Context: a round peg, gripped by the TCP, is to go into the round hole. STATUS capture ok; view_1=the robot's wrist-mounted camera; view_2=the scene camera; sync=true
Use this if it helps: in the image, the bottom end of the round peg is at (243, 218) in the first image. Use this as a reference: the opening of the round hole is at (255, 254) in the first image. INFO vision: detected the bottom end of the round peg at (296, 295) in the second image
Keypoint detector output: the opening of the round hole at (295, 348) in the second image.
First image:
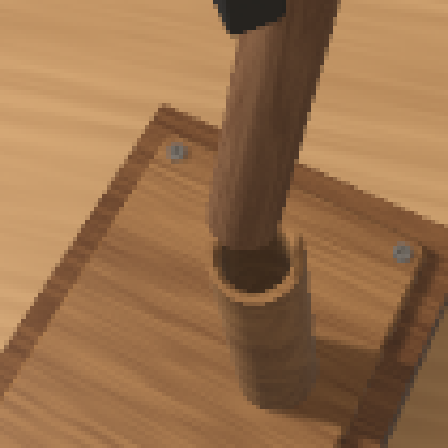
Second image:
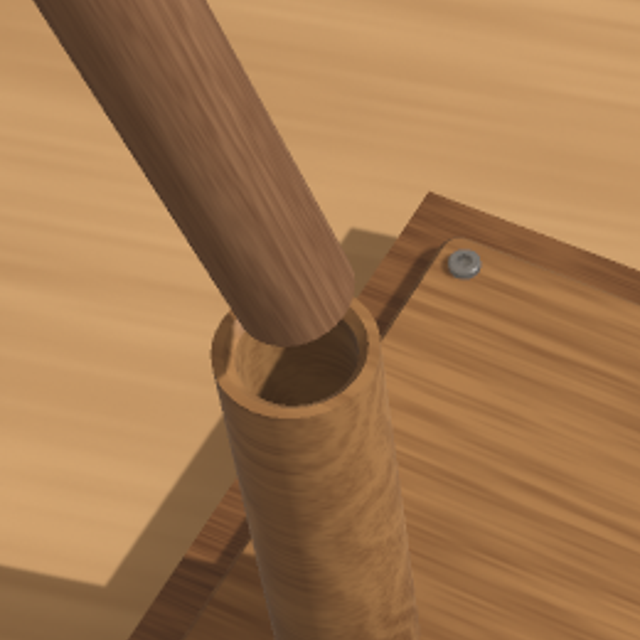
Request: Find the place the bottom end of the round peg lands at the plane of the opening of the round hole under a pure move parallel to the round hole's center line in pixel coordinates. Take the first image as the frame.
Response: (248, 246)

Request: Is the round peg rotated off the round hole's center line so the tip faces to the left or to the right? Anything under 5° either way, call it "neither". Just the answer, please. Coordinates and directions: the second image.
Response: Right

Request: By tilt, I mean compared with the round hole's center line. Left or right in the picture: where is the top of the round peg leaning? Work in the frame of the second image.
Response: Left

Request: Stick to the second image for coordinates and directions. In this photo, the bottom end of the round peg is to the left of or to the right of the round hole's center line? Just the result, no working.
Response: Right

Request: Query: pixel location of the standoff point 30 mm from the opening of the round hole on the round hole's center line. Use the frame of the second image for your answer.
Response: (264, 176)

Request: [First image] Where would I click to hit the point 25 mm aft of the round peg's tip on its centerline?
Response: (260, 141)

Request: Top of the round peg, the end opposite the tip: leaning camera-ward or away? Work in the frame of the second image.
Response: Camera-ward

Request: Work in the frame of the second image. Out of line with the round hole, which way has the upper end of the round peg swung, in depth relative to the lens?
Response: Toward the lens

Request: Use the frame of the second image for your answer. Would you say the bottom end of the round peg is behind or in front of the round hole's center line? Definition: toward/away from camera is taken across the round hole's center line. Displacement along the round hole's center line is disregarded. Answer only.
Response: In front

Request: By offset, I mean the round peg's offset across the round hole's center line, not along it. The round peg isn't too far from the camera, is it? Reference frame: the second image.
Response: No, it isn't.

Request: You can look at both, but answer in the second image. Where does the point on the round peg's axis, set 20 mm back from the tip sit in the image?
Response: (236, 193)

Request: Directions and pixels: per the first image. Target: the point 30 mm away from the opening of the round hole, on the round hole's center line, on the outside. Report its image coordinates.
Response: (242, 181)

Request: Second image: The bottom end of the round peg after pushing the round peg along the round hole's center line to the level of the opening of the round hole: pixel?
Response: (308, 360)
